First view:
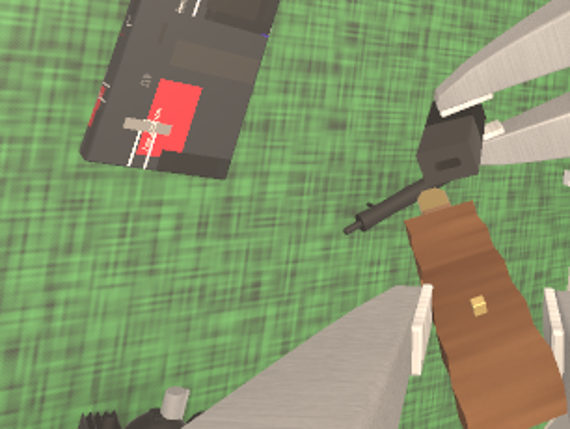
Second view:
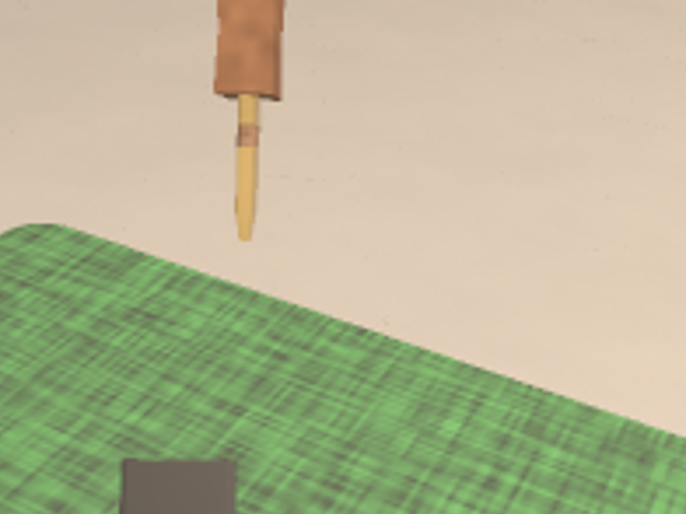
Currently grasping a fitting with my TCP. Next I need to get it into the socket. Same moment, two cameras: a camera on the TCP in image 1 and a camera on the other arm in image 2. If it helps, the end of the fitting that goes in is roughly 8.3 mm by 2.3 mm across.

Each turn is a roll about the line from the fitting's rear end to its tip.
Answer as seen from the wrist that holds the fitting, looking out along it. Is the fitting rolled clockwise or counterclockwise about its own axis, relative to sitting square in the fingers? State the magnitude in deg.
11° counterclockwise

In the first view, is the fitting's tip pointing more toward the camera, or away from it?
away
